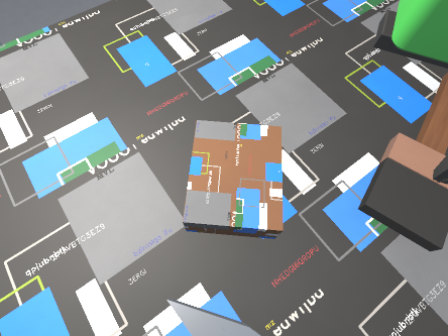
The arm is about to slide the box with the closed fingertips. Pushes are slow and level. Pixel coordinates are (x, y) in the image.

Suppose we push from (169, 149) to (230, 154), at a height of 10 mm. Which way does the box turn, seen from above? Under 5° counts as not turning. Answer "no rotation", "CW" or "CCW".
CW
